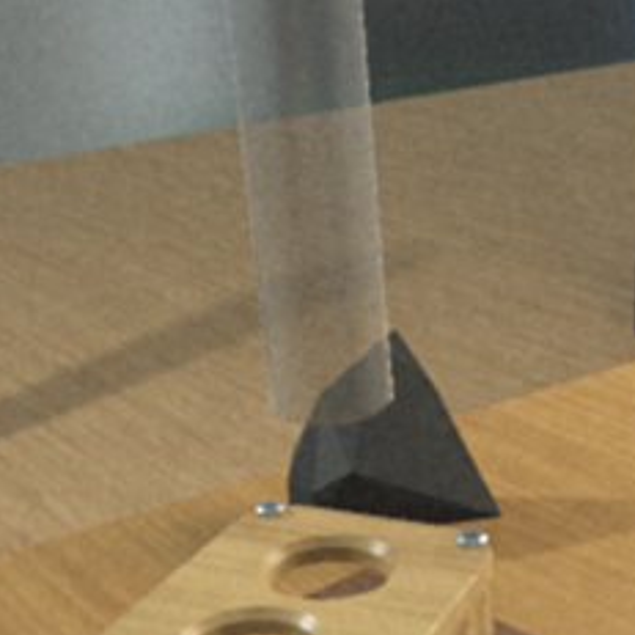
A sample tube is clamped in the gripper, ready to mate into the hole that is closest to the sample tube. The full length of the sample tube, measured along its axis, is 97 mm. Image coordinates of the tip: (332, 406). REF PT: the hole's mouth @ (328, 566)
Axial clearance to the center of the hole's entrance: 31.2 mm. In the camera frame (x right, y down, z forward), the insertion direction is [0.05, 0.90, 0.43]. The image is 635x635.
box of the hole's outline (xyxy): [267, 538, 390, 595]
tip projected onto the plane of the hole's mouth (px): (341, 558)
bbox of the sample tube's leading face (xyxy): [278, 389, 386, 425]
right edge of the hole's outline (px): (390, 562)
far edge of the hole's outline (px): (327, 539)

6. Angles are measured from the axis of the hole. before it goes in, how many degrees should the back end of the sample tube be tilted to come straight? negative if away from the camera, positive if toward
+2.0°
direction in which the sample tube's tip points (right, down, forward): [0.08, 0.91, 0.40]
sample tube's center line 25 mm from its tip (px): (319, 272)
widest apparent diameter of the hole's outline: 123 px
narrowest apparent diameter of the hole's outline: 56 px

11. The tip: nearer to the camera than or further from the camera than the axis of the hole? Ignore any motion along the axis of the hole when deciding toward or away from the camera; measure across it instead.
further
